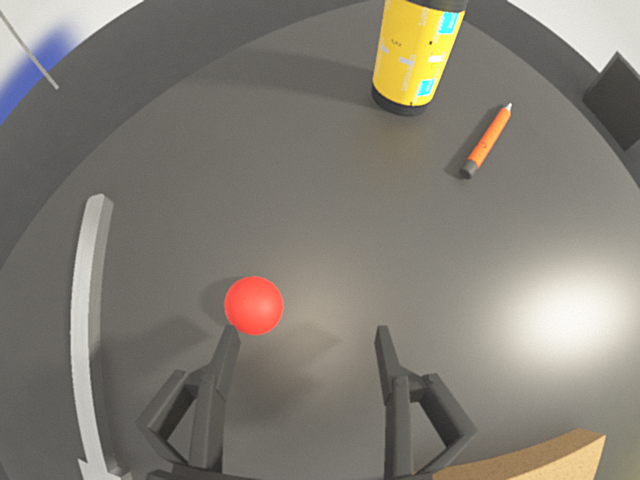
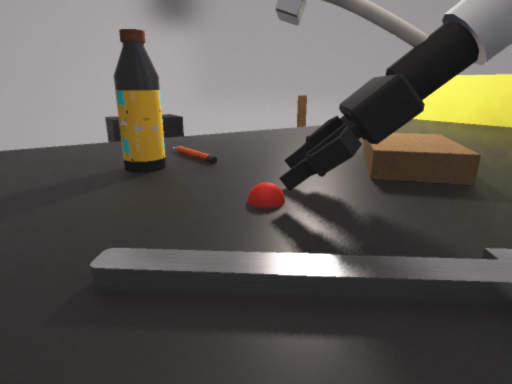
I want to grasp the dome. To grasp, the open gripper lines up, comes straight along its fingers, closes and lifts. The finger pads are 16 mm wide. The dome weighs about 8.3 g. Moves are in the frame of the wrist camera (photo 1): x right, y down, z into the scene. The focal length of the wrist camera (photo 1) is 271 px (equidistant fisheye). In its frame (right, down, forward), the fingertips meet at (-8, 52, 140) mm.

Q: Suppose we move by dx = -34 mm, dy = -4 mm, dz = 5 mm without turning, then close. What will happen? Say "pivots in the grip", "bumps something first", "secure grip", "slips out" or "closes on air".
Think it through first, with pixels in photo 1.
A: Open fingertips: (187, 320) and (313, 325)
Their height above the table: 17 mm
Way in: clear.
Between the pads: nothing. They close 2 mm short of it.
Answer: closes on air

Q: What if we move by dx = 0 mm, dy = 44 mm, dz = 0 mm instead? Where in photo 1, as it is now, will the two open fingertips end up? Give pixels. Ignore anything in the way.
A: (244, 398) and (371, 400)

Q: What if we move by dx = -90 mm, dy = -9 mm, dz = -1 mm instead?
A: (114, 305) and (212, 316)
